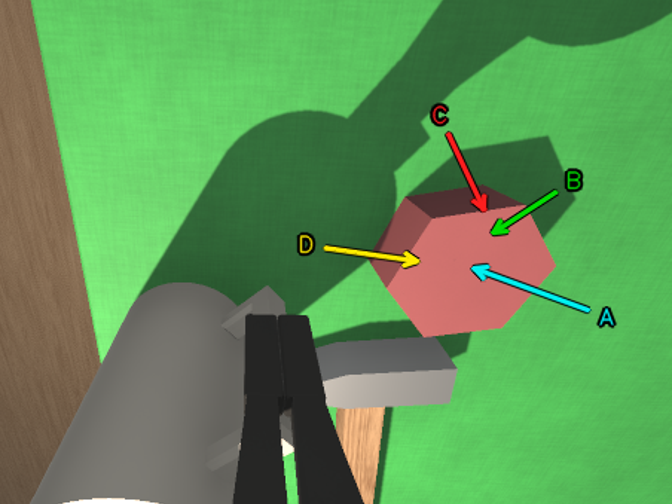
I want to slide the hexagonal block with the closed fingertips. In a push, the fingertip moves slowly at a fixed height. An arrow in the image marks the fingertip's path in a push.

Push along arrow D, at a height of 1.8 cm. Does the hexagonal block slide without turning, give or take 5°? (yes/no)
yes
